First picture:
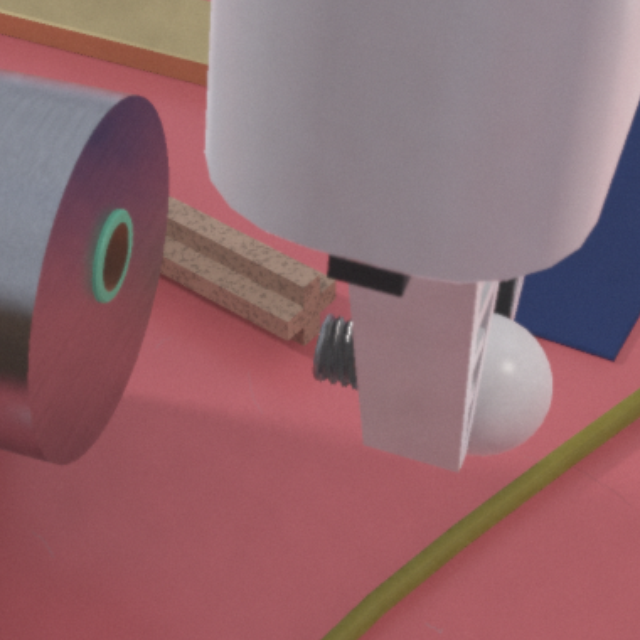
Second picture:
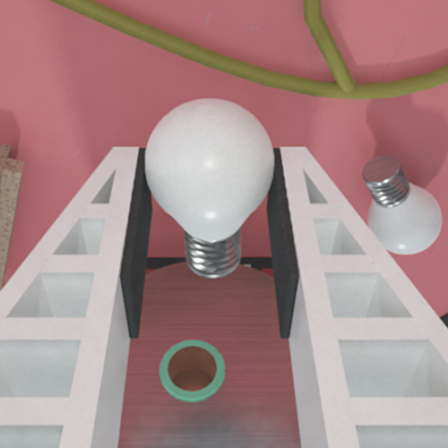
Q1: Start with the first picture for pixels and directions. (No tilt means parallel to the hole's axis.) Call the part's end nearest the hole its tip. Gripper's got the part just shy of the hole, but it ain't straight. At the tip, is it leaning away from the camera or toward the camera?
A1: Toward

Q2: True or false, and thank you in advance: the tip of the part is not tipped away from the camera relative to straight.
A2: True

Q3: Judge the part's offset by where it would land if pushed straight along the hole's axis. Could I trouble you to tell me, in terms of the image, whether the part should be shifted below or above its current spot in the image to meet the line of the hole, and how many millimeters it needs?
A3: Above, 7.0 mm

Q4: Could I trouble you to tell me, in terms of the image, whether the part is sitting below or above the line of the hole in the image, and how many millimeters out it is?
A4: Below, 7.0 mm

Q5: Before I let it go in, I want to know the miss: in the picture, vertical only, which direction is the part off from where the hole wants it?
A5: Down
